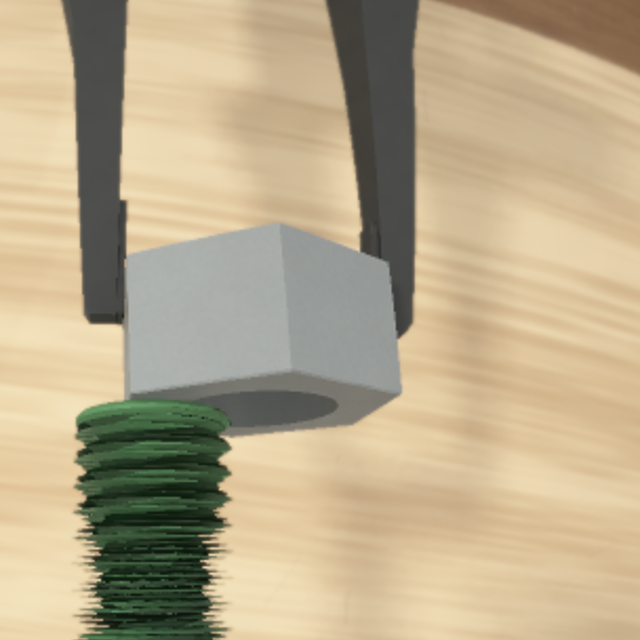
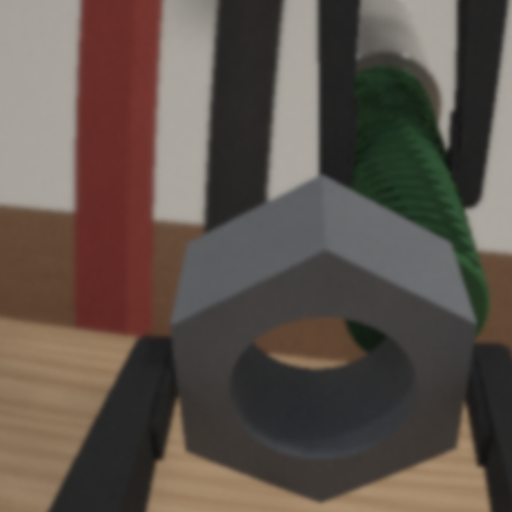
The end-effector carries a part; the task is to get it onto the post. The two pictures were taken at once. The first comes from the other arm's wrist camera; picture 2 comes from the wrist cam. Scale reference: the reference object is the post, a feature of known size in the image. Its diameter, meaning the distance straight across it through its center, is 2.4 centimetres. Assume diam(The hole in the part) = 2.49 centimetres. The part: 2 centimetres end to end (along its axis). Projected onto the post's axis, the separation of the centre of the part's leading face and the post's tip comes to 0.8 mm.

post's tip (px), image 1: (152, 416)
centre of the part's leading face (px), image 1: (255, 410)
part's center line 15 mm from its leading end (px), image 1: (250, 316)
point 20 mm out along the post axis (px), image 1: (153, 291)
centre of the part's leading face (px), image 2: (318, 305)
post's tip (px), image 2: (417, 312)
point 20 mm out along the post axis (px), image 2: (431, 398)
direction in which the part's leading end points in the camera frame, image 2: [-0.04, -0.49, 0.87]
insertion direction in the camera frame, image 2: [-0.01, -0.49, 0.87]
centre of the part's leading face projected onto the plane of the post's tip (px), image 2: (318, 302)
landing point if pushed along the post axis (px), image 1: (256, 416)
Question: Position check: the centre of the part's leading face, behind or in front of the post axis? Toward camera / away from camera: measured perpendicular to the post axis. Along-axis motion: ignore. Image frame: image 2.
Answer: in front
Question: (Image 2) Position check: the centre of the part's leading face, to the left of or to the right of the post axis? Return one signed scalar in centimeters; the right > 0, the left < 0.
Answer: -1.51
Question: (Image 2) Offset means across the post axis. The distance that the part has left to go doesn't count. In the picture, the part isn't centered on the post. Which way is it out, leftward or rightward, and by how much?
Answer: Leftward, 15.1 mm
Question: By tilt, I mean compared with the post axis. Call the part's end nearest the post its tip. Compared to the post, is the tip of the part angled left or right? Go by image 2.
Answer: Left.
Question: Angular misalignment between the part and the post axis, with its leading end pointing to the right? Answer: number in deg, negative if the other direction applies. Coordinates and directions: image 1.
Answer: 2.0
